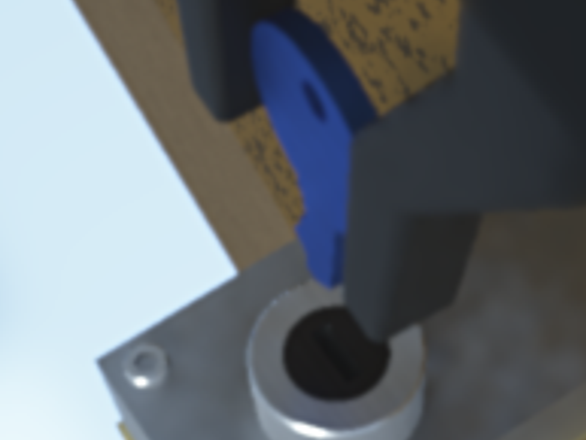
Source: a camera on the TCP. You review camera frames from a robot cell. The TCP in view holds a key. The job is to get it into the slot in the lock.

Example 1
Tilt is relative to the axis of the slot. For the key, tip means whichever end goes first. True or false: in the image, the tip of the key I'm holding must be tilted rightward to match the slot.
True
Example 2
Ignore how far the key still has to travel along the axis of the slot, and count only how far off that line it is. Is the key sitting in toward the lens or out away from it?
out
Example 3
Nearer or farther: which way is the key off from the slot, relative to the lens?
Farther
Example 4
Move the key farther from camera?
No
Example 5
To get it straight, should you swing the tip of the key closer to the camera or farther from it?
closer
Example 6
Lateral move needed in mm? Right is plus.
1.3 mm
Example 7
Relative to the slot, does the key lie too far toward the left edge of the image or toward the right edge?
It lies too far toward the left edge.
